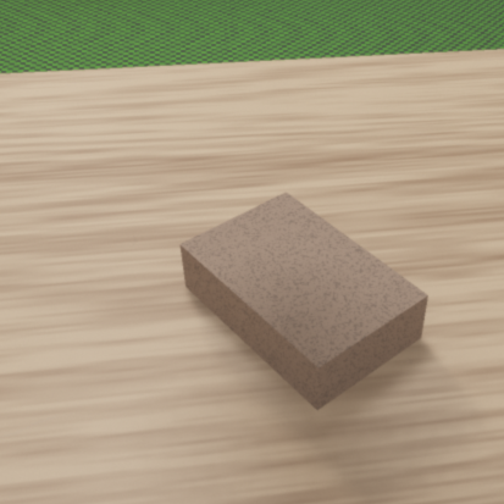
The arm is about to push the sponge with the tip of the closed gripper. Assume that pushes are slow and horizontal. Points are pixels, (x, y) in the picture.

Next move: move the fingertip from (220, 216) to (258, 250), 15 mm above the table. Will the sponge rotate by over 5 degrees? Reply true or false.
false
